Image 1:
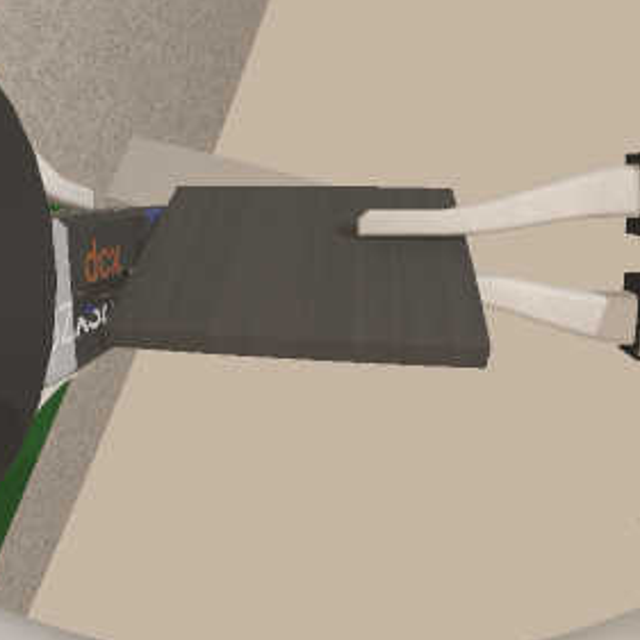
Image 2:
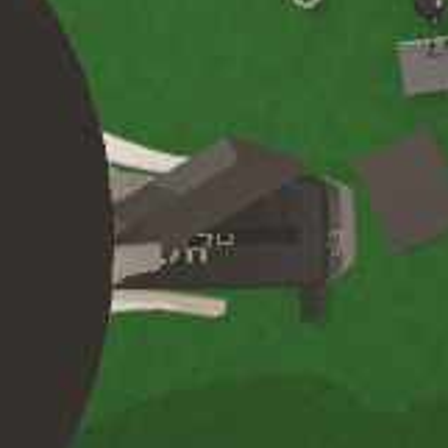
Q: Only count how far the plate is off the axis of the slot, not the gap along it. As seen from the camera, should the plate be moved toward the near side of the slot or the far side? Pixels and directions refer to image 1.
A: near
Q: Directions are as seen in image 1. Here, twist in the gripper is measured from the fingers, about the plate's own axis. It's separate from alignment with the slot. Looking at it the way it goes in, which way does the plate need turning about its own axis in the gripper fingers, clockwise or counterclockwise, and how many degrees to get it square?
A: 27° clockwise
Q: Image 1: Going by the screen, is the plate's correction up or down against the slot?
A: The correction is down on the screen.
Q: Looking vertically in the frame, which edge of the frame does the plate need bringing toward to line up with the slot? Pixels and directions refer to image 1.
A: The bottom edge
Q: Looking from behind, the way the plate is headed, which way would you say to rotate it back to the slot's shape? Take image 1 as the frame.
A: Clockwise.
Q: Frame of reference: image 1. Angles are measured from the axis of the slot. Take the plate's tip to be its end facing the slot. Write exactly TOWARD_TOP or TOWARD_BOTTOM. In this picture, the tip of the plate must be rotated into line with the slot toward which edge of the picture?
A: TOWARD_BOTTOM
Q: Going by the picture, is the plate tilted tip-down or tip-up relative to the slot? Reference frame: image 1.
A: tip-up
